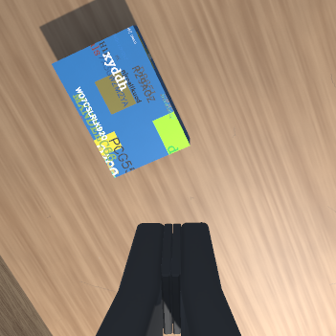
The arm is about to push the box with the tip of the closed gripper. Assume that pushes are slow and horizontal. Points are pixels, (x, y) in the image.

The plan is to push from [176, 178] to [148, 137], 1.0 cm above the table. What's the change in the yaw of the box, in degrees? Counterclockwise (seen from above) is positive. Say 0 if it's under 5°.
0
